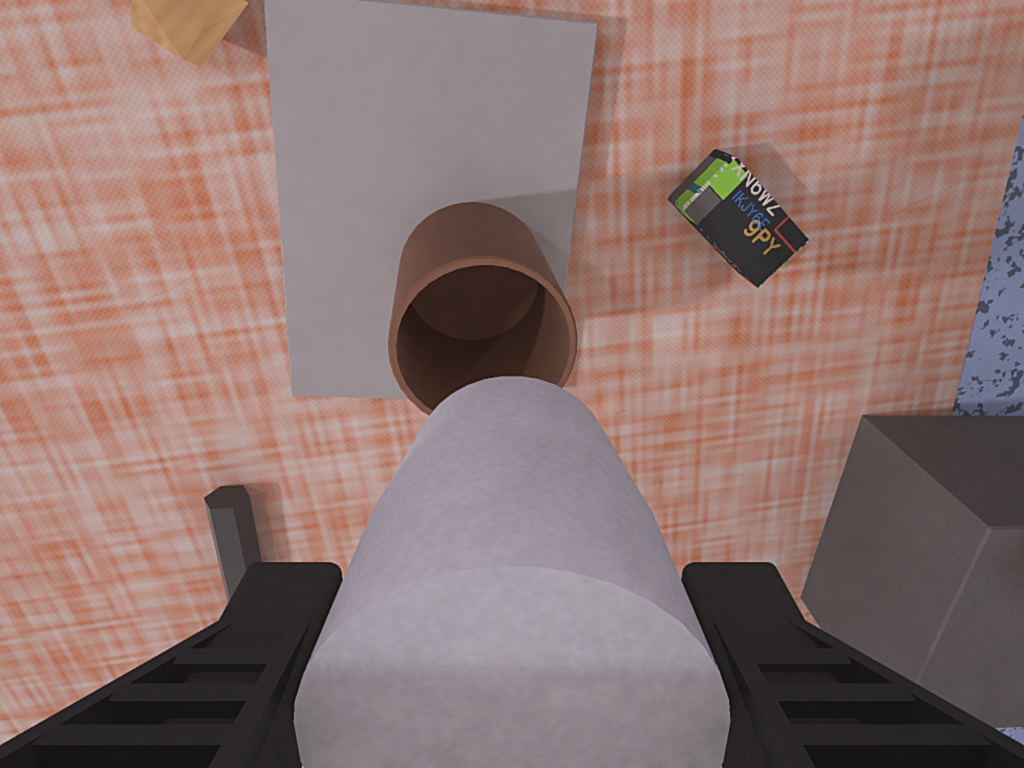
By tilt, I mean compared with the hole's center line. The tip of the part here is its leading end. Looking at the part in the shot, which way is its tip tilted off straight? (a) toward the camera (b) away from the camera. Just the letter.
b
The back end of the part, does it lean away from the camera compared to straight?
No
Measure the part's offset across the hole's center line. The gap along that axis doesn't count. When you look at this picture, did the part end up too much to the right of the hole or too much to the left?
right
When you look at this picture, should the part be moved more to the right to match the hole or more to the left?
left
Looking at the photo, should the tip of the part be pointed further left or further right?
It should be pointed further left.
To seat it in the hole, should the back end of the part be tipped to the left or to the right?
right
